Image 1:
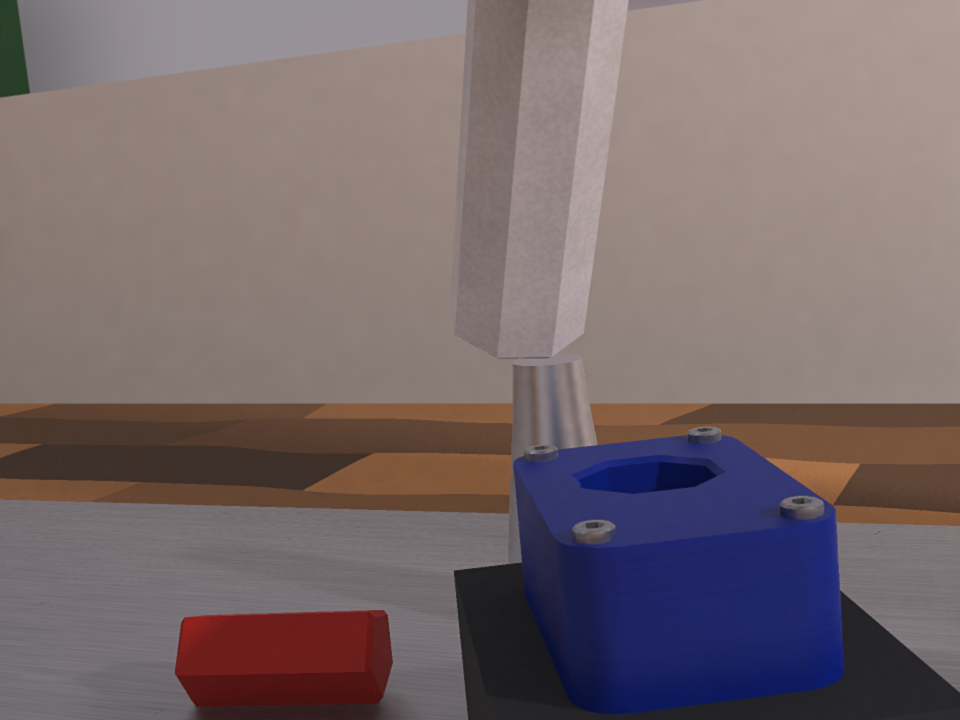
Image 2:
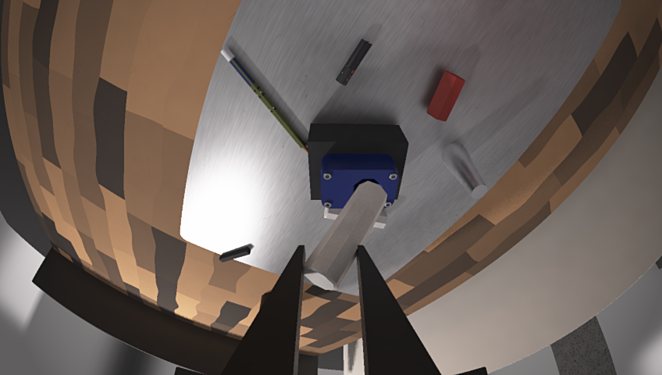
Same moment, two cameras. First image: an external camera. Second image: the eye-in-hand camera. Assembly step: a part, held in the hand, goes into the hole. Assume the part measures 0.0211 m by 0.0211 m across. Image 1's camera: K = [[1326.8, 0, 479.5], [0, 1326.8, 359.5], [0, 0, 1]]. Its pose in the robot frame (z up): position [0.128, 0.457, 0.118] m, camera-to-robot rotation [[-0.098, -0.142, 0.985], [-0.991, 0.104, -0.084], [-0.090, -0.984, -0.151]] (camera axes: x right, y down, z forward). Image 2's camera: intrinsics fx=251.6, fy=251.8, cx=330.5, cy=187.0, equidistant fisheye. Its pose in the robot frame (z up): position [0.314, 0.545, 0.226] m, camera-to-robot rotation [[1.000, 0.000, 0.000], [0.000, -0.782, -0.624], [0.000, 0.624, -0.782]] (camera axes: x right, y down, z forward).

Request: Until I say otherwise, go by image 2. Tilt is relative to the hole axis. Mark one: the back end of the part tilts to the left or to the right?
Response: left
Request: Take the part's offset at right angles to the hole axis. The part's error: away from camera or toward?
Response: Toward the camera.
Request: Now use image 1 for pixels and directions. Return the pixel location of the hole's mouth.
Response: (647, 473)
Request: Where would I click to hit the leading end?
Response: (515, 324)
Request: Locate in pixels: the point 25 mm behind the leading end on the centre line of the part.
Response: (528, 192)
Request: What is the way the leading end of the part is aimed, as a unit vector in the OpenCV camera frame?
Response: [-0.06, 0.79, 0.60]
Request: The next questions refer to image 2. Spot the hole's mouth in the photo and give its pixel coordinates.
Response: (367, 190)
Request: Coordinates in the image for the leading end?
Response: (373, 192)
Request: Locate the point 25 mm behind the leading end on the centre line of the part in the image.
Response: (358, 217)
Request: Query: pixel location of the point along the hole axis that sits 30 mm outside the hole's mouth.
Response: (371, 215)
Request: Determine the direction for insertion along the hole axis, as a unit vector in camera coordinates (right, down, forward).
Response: [0.00, -0.62, 0.78]
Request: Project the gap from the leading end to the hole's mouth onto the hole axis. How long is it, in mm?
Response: 27.8 mm
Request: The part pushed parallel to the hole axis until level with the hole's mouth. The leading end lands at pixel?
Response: (368, 170)
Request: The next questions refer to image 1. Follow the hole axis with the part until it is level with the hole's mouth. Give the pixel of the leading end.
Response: (529, 487)
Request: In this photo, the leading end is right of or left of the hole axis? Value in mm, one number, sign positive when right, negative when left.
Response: -19.9
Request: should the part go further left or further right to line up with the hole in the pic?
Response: further right
